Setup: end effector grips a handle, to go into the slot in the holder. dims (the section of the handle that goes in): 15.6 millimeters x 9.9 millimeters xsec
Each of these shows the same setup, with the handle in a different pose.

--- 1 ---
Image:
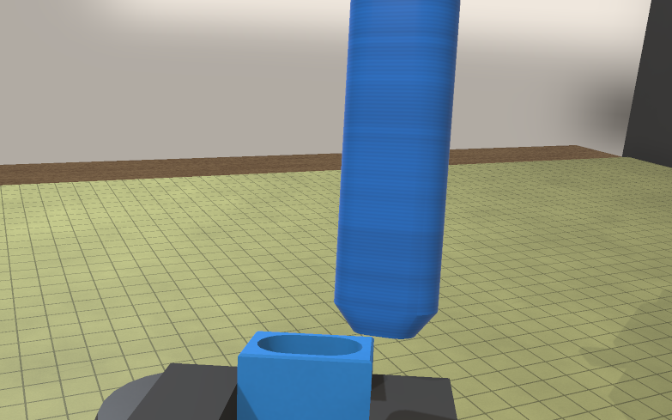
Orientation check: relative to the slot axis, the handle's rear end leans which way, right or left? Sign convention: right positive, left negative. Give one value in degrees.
1
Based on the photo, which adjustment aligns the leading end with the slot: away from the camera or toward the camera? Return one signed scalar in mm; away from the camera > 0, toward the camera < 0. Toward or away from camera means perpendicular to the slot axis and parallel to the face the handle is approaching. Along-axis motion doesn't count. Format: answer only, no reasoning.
9.9
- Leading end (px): (383, 332)
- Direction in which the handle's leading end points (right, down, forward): [-0.05, 0.99, 0.12]
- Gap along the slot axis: 4.9 mm

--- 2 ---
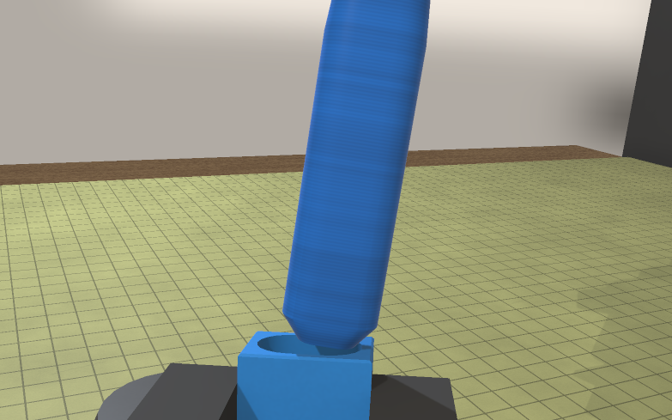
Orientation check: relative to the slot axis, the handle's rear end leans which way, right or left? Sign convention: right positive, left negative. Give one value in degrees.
7
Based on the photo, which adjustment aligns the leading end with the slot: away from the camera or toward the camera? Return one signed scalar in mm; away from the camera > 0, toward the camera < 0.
0.6
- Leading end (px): (326, 341)
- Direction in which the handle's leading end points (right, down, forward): [-0.16, 0.97, 0.18]
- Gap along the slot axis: 0.8 mm

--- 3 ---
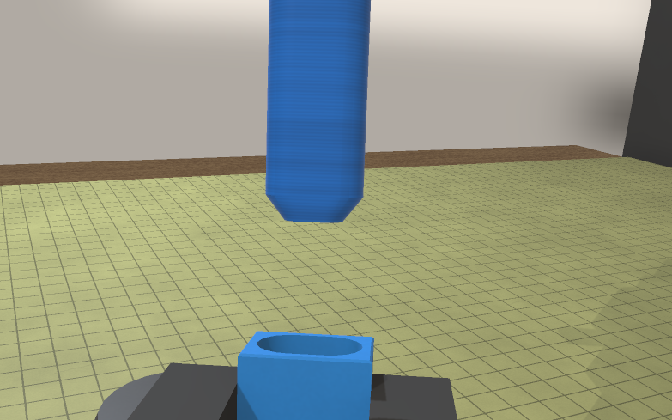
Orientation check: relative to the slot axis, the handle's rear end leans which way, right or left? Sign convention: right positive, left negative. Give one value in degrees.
0
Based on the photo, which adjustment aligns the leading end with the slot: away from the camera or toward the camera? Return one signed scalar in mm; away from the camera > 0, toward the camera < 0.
0.0
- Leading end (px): (313, 220)
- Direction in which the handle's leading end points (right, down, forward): [-0.03, 0.99, 0.14]
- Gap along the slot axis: 20.4 mm

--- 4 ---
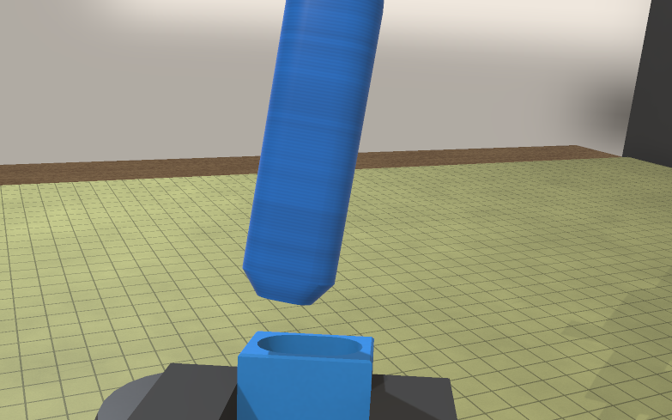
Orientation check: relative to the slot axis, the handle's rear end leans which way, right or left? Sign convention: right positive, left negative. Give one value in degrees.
8
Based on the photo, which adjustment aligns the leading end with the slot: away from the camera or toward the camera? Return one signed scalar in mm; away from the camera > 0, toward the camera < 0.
-3.0
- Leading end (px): (284, 299)
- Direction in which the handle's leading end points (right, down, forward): [-0.17, 0.98, 0.11]
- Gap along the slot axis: 6.9 mm

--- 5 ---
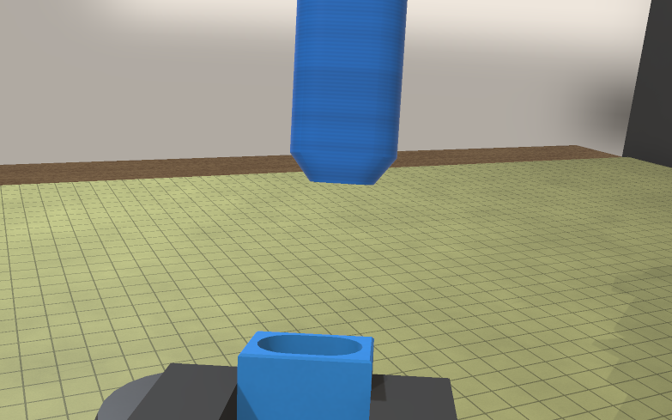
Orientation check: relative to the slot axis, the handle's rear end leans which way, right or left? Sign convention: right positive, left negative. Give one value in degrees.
1
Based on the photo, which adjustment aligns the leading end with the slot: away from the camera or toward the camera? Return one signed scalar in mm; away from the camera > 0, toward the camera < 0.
9.0
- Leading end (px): (341, 183)
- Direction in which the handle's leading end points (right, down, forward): [-0.06, 0.99, 0.13]
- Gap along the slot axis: 26.8 mm

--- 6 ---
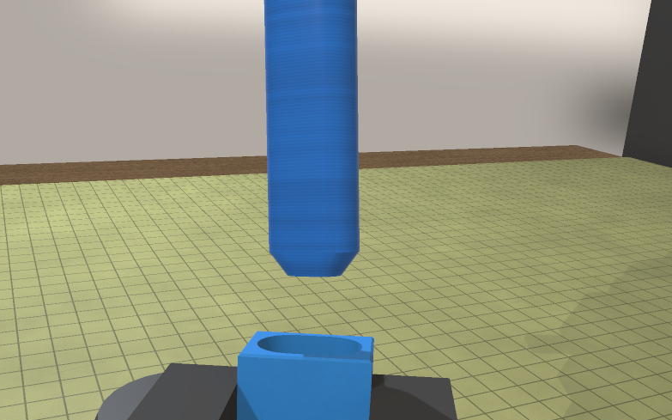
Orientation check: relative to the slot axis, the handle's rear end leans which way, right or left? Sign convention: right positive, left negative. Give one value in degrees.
-3
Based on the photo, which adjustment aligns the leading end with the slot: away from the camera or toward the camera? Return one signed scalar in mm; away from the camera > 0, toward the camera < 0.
-3.5
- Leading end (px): (314, 275)
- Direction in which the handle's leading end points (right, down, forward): [0.01, 1.00, 0.07]
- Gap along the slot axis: 11.0 mm

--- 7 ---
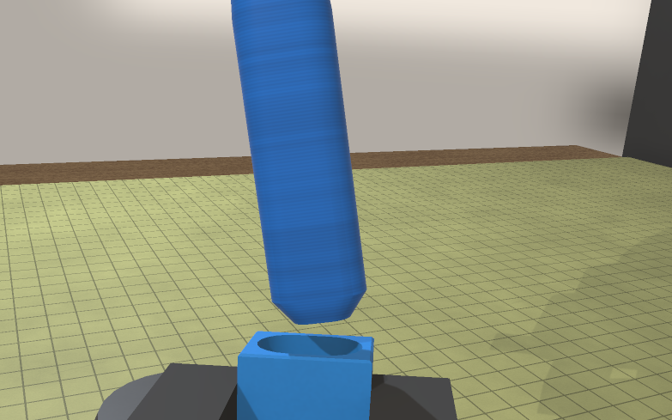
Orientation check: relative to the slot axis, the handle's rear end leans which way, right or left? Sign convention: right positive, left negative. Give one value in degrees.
-9
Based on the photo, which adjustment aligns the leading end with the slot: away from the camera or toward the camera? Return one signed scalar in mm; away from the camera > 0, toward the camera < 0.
0.1
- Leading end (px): (322, 319)
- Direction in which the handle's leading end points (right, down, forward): [0.13, 0.98, 0.13]
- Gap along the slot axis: 4.4 mm

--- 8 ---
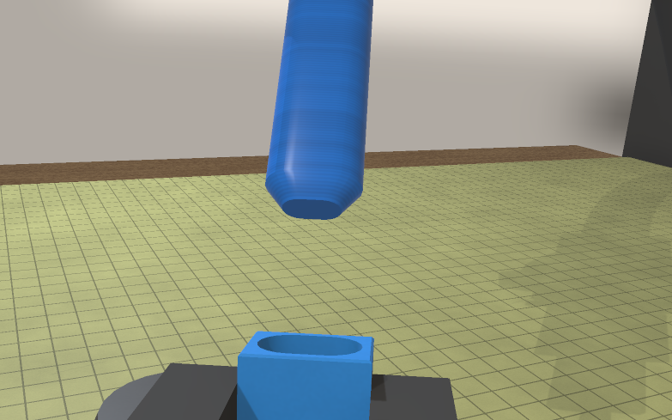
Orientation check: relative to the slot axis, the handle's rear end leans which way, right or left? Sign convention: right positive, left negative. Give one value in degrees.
3
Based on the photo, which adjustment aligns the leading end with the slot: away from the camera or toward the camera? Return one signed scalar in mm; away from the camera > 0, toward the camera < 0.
2.1
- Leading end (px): (311, 209)
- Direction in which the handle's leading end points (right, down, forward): [-0.06, 0.89, -0.45]
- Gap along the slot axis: 22.3 mm
